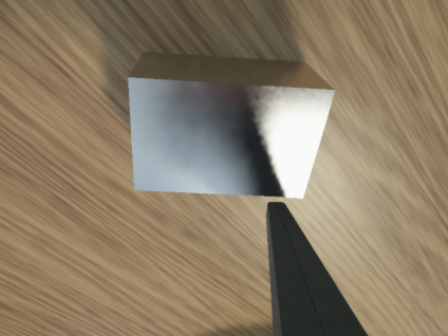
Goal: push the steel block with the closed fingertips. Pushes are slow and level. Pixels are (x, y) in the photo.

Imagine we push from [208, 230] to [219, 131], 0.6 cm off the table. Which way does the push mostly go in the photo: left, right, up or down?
up

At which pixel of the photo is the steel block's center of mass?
[222, 124]

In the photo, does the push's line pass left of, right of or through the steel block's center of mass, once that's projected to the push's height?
Through it

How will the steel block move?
It slides along with almost no turn.
